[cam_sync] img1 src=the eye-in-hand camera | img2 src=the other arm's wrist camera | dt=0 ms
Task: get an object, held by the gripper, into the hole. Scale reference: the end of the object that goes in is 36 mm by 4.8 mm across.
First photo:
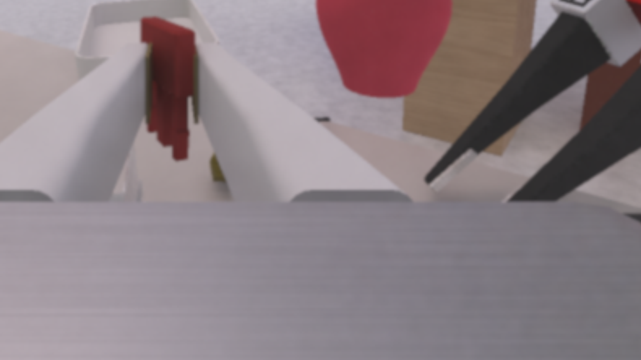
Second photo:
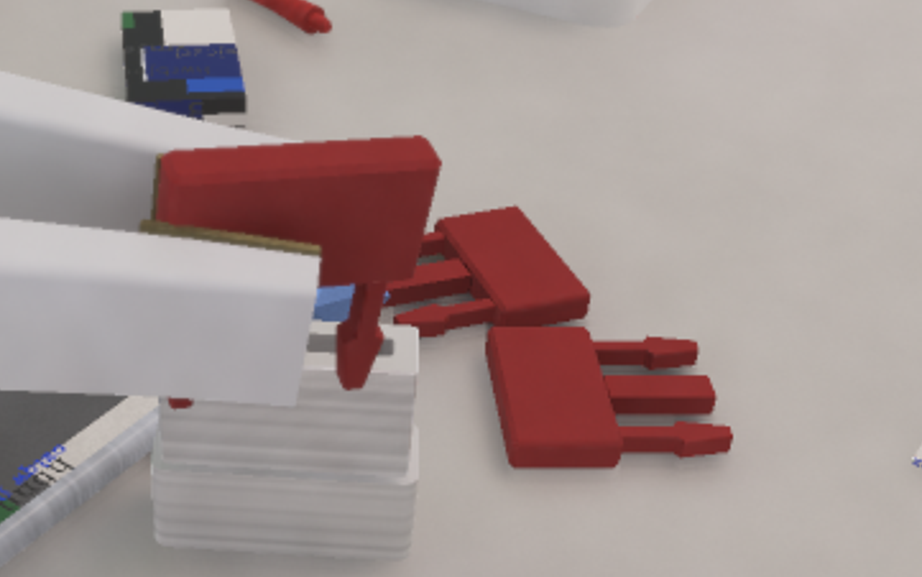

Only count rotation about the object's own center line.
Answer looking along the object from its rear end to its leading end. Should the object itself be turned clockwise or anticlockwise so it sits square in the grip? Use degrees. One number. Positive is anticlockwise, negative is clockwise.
-21
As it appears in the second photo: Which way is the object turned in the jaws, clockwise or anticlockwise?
anticlockwise
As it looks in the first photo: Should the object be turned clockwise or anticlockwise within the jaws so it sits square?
clockwise
